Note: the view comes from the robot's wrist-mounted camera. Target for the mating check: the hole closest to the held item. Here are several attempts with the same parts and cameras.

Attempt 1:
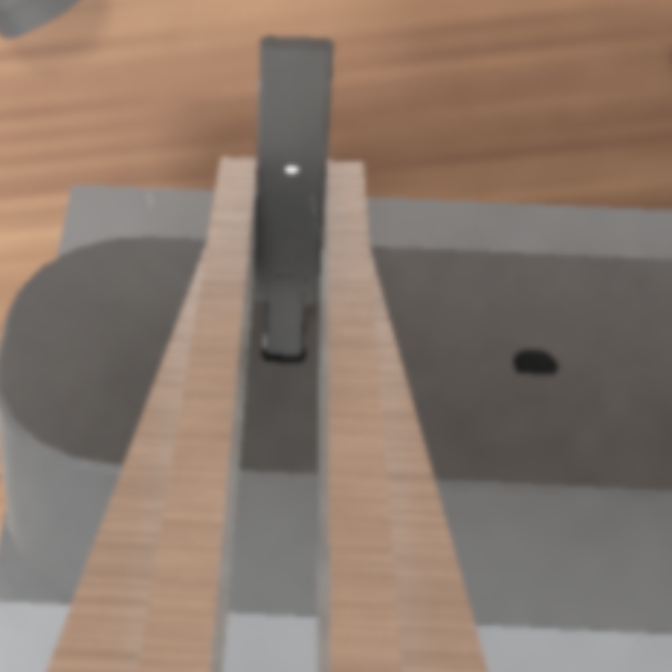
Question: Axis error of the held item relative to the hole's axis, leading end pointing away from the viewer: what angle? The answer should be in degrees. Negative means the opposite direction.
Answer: 0

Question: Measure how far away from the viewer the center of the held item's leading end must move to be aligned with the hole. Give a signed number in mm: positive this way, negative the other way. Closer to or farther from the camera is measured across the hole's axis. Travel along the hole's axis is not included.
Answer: -0.1

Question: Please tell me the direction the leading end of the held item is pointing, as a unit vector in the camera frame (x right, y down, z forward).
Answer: [-0.02, 0.78, 0.63]

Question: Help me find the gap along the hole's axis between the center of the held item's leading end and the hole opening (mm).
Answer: 0.8 mm

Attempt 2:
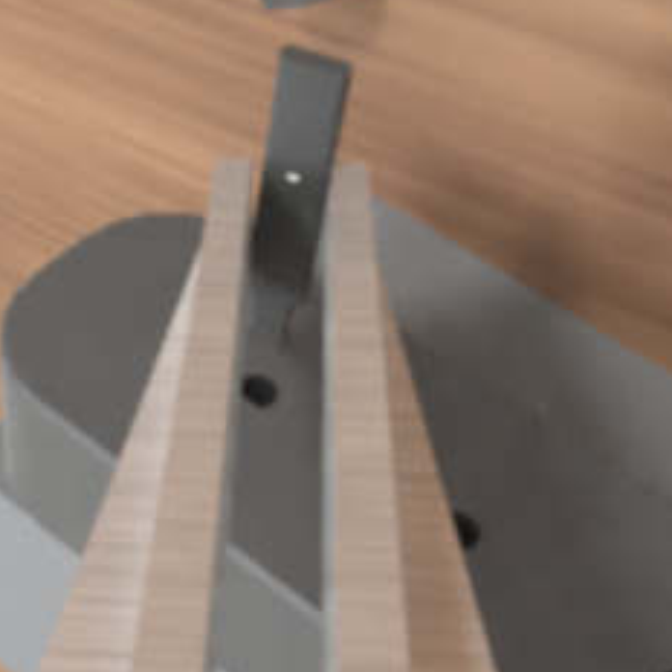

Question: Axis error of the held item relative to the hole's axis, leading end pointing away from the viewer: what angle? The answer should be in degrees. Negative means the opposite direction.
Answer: 1

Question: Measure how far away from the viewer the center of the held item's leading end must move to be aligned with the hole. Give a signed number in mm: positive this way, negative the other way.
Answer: -2.2

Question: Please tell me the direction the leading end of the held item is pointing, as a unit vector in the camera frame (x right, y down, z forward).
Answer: [-0.11, 0.71, 0.69]

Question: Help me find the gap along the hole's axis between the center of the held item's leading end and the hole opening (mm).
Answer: 5.2 mm

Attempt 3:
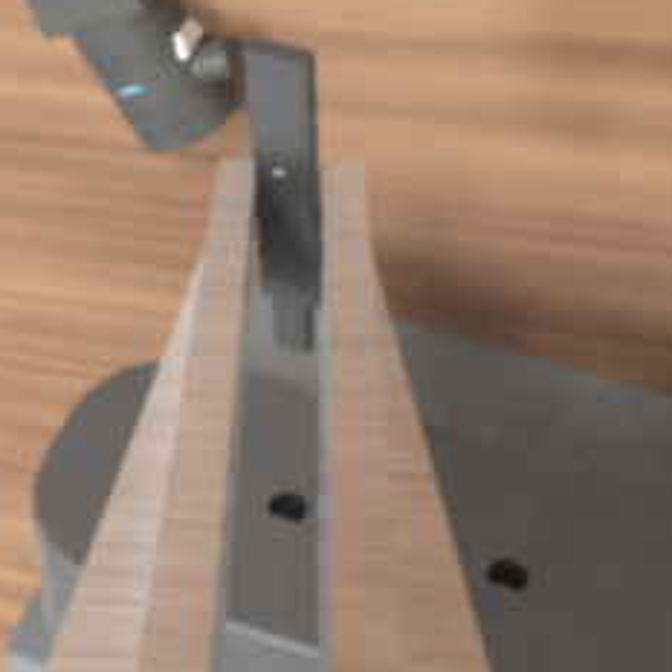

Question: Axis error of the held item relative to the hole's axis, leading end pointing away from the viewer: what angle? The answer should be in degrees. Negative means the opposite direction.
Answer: -1

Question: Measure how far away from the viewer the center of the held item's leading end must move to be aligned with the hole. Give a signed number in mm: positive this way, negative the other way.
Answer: 0.2

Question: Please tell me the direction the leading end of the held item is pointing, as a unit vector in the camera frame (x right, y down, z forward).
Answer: [0.06, 0.75, 0.66]

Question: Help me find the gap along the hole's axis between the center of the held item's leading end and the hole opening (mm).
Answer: 25.0 mm

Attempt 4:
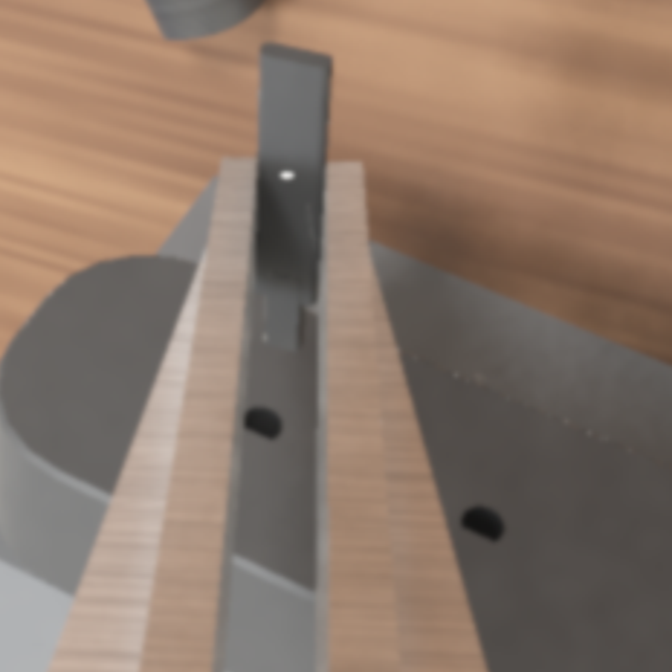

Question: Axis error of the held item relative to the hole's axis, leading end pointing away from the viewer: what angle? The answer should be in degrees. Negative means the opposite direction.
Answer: -1

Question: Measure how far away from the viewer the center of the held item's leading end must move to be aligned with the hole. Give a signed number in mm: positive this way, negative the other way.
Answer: -0.9

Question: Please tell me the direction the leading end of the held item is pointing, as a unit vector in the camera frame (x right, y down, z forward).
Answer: [-0.01, 0.74, 0.68]

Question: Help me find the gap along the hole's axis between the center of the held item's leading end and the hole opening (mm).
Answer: 11.5 mm

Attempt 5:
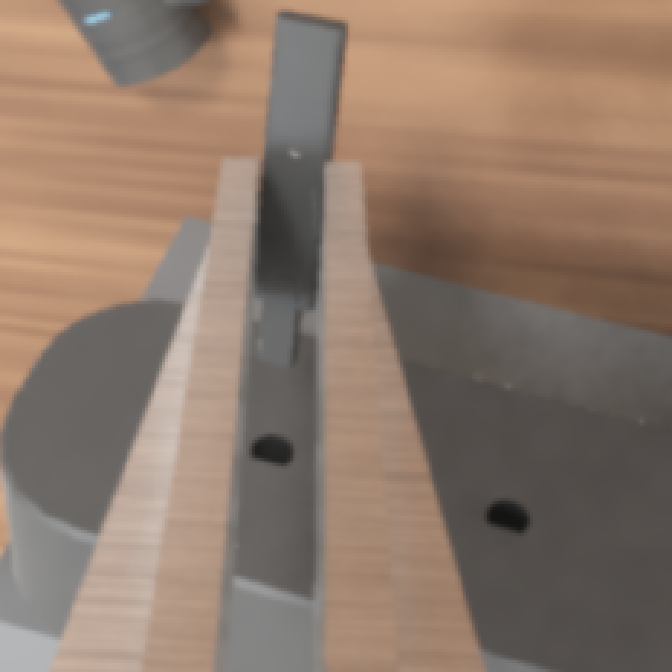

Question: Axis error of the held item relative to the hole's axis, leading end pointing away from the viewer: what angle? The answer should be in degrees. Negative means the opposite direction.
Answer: -13

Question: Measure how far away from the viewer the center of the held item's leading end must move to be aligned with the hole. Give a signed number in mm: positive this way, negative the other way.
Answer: 0.1

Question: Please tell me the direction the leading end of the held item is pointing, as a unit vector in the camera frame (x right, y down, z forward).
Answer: [-0.08, 0.87, 0.49]

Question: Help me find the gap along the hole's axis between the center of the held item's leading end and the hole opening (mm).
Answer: 13.4 mm

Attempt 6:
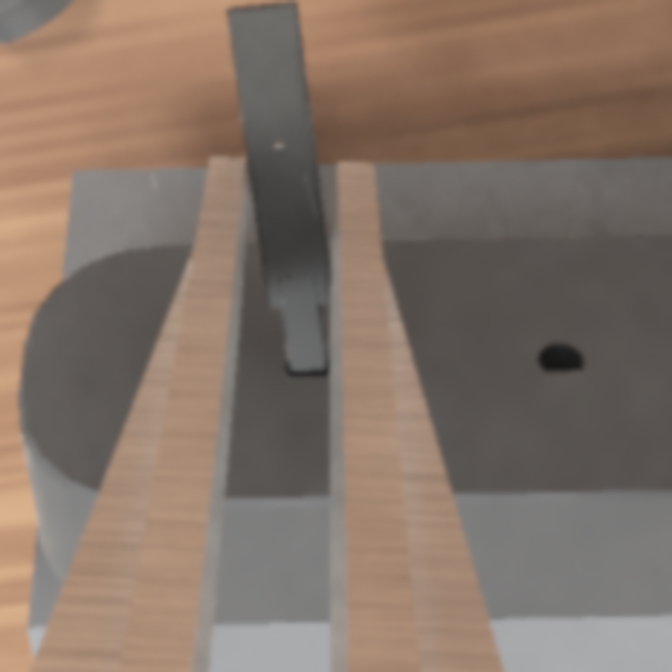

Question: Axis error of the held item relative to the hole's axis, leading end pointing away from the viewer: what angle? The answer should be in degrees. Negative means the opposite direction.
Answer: -22

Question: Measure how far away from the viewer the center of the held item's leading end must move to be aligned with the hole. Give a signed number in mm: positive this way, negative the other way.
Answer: 2.0

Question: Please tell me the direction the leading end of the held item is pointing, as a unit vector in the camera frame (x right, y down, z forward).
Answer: [0.13, 0.92, 0.37]

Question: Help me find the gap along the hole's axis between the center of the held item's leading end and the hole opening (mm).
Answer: 2.5 mm

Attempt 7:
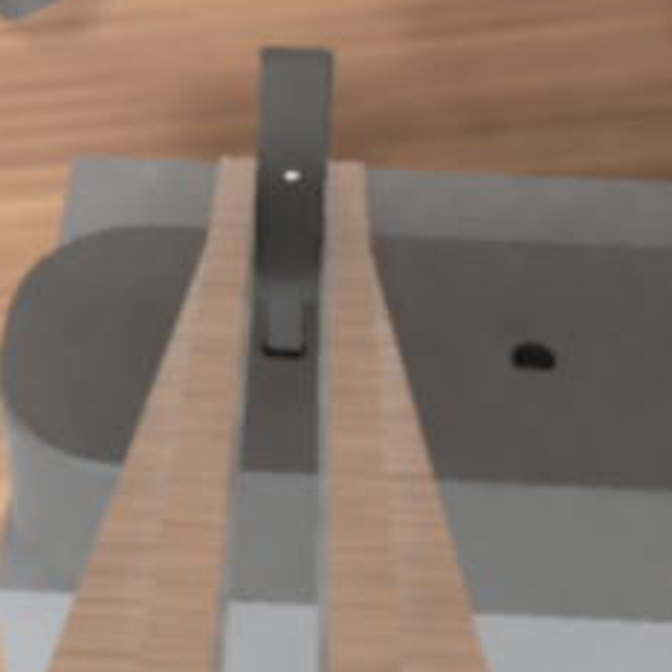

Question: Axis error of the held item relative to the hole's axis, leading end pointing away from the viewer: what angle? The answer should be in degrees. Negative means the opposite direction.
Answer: 0

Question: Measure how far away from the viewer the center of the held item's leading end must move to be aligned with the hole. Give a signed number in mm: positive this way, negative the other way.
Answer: 0.0

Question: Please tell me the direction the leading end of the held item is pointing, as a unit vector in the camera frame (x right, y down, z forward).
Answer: [-0.01, 0.74, 0.68]

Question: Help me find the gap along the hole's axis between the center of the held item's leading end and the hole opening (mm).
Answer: 1.0 mm
